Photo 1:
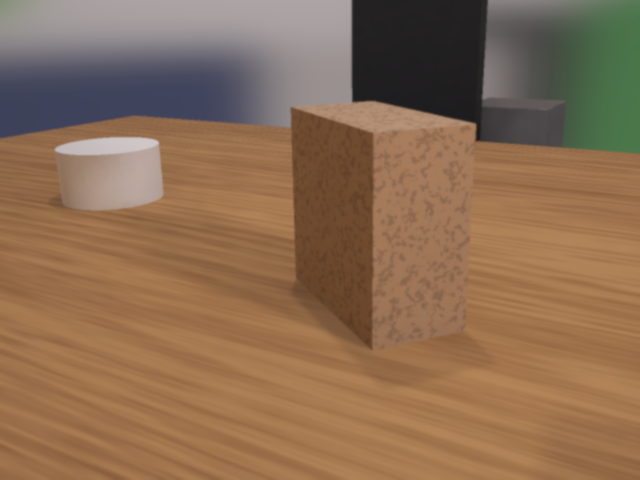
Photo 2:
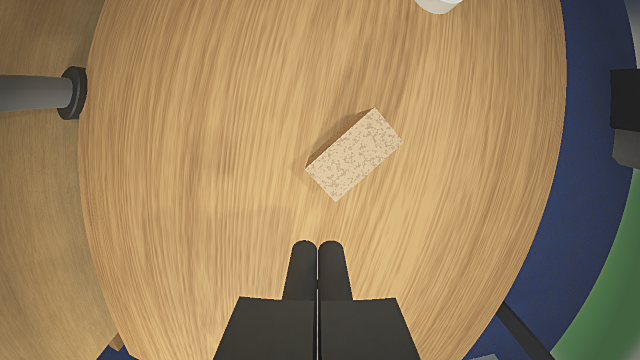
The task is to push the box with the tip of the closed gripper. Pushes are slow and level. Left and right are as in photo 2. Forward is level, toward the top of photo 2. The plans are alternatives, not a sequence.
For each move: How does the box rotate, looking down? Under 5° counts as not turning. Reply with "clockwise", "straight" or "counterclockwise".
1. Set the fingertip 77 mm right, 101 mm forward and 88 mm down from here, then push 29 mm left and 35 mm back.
straight
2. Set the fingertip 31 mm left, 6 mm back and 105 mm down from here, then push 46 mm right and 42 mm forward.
straight
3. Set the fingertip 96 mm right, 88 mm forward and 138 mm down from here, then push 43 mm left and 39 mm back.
clockwise
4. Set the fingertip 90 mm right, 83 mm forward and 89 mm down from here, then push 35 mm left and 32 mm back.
clockwise
